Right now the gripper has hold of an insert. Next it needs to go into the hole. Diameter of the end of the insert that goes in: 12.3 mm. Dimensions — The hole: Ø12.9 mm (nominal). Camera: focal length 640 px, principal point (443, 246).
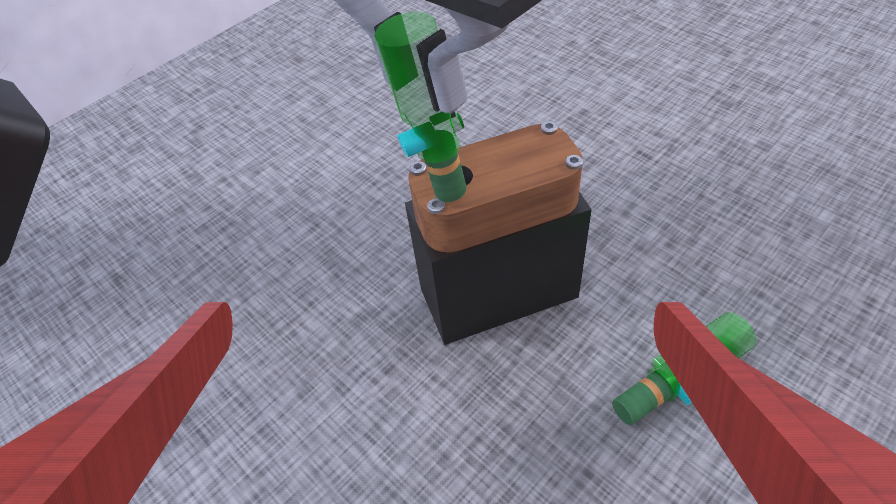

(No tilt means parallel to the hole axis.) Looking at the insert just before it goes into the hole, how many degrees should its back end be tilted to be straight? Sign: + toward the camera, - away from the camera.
+3°
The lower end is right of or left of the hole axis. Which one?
left
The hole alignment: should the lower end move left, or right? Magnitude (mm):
2.7 mm right
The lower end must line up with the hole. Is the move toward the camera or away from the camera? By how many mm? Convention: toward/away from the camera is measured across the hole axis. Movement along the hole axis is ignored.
11.1 mm away
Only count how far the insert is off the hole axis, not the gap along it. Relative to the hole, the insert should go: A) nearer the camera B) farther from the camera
B
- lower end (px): (450, 191)
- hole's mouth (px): (456, 176)
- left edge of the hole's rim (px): (440, 178)
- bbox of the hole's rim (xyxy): [440, 165, 472, 188]
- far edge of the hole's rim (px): (455, 165)
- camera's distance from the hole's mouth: 25.2 cm
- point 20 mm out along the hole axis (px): (453, 137)
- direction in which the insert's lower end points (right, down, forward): [0.21, 0.65, 0.73]
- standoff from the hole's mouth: 3.6 mm
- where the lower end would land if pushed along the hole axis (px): (451, 197)
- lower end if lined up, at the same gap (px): (455, 169)
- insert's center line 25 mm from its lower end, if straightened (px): (445, 140)
